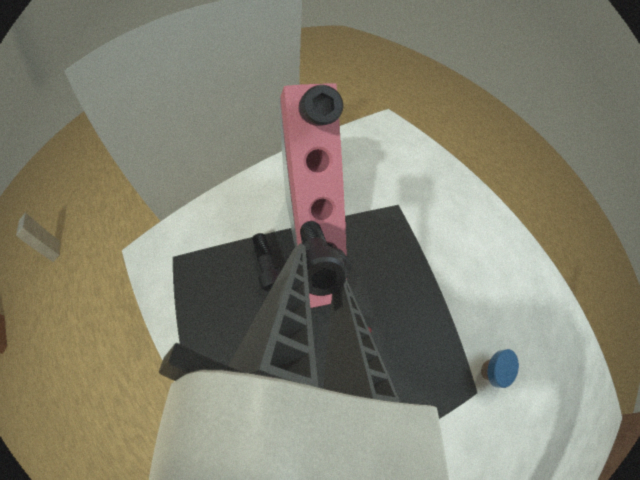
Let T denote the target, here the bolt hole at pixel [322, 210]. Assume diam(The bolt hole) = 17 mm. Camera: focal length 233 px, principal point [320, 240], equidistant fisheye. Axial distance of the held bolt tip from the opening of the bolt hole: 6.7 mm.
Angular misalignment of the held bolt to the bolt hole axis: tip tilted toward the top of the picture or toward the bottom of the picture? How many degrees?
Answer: up, 2.0°
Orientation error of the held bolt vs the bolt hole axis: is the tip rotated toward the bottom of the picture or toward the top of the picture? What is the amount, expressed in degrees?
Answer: up, 2.0°
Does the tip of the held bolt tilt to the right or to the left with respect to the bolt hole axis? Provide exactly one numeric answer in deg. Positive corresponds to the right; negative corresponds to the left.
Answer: +4.1
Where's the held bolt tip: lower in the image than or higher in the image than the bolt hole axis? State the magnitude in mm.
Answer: lower, 12 mm
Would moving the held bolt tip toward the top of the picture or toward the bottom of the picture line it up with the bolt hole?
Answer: up
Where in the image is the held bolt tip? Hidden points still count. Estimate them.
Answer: [310, 230]
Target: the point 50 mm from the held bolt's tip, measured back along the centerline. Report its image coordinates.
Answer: [321, 268]
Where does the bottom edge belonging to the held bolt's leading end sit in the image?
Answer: [310, 239]
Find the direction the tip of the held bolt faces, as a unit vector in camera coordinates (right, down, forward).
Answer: [-0.15, -0.45, 0.88]
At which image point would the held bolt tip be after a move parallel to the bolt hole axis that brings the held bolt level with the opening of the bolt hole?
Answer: [308, 226]
